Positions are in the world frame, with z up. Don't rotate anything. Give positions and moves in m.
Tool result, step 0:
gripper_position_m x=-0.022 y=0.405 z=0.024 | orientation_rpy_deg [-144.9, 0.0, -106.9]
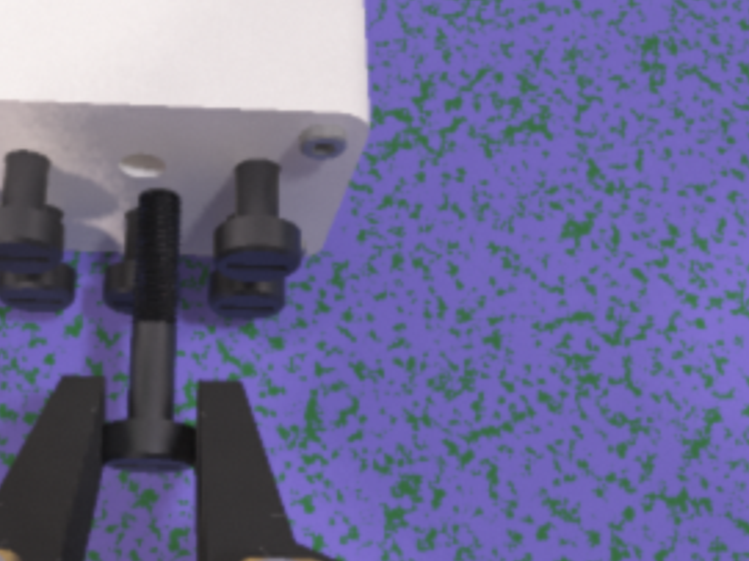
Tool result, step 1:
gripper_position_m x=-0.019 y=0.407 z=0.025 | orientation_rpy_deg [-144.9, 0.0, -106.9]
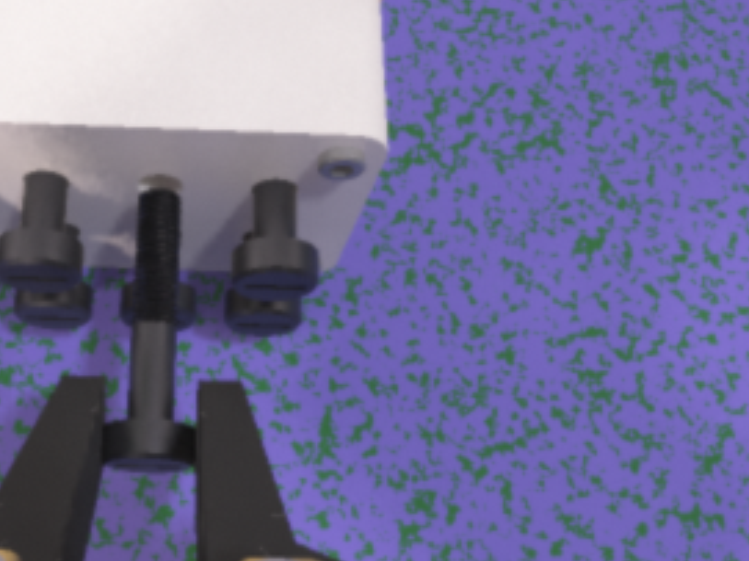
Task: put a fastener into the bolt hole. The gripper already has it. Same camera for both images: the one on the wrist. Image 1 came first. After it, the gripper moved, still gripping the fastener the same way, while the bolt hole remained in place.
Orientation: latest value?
[-144.9, 0.0, -106.9]
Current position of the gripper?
x=-0.019 y=0.407 z=0.025
